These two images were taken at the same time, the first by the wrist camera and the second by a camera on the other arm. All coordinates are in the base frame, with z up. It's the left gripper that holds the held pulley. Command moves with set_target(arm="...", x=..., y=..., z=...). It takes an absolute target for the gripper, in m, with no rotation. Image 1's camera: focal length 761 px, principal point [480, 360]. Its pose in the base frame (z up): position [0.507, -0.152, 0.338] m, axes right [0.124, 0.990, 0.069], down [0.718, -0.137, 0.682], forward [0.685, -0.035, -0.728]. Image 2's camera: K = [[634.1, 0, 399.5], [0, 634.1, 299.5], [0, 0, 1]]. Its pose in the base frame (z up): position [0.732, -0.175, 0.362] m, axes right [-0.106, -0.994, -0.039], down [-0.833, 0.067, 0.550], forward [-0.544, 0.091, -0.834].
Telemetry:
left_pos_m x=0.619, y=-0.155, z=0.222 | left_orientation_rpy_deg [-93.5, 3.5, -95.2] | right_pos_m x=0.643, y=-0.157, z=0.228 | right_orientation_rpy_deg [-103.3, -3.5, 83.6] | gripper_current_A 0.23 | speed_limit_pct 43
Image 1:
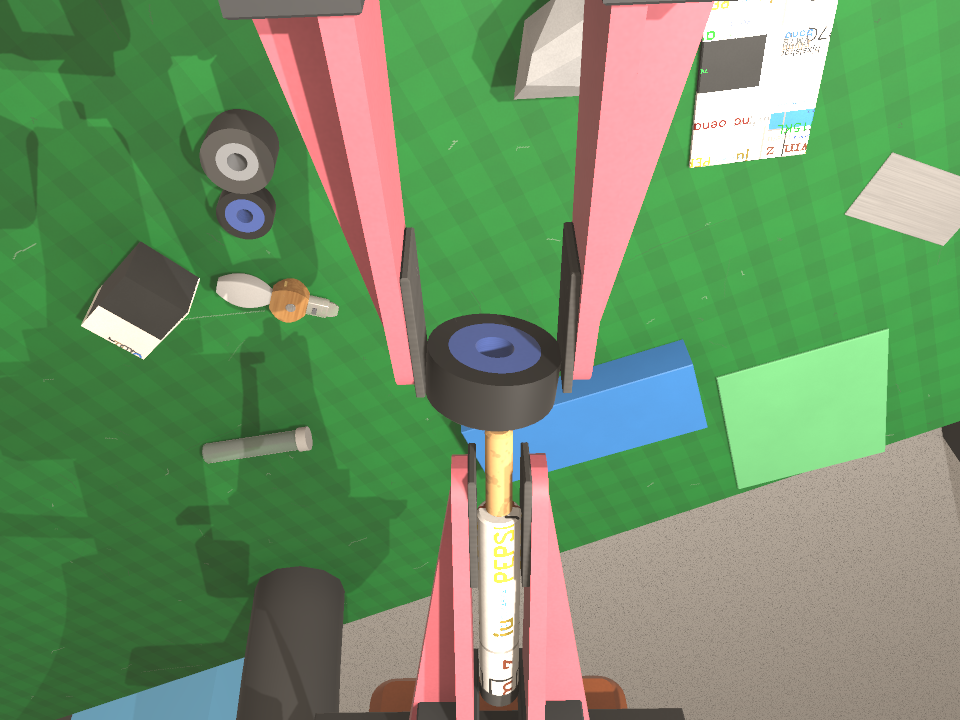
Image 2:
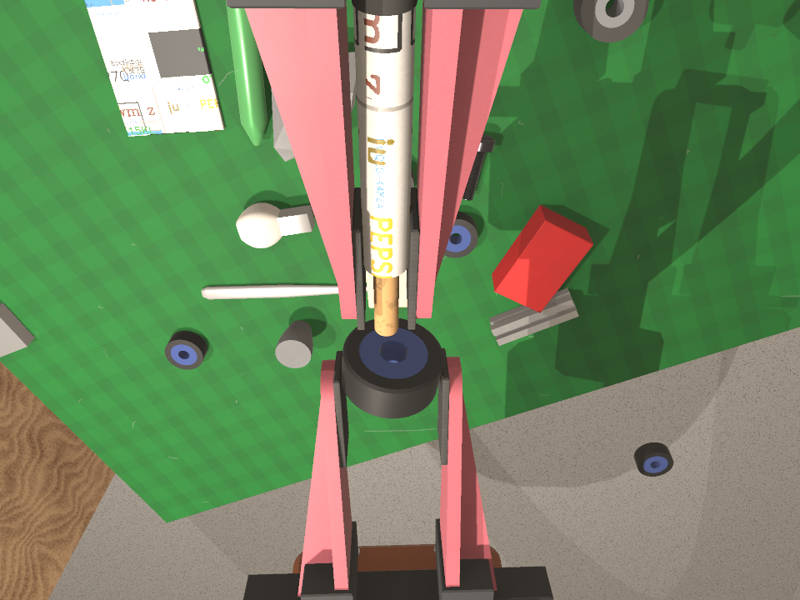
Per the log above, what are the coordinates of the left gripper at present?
x=0.619, y=-0.155, z=0.222
